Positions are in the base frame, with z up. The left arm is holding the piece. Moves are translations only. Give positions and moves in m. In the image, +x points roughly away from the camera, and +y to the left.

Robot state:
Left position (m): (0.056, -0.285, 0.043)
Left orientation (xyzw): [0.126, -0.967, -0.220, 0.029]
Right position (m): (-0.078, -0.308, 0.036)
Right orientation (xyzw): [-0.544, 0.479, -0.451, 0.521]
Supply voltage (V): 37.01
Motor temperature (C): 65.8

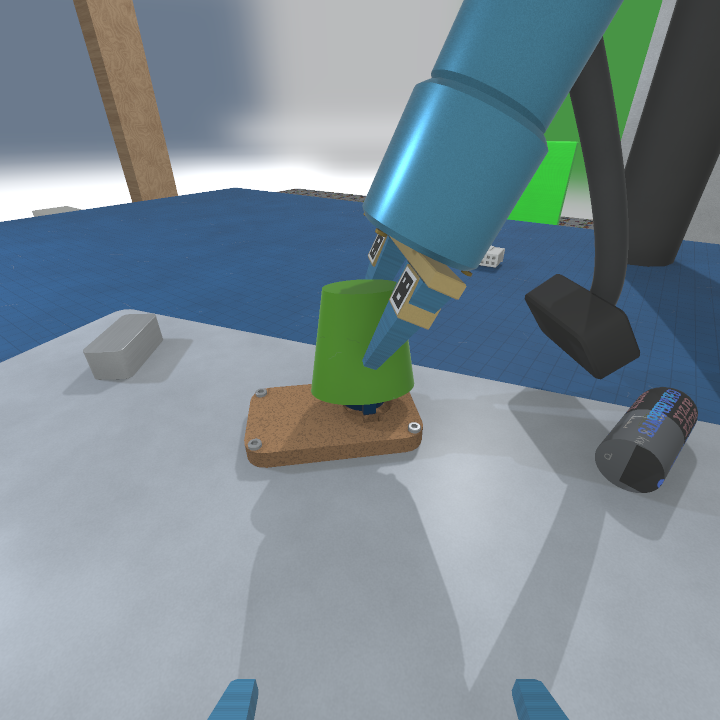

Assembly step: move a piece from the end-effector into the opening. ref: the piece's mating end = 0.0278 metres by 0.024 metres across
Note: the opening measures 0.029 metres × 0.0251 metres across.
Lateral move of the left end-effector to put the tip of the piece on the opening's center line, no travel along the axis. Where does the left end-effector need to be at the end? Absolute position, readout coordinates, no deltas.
(0.058, -0.287, 0.043)
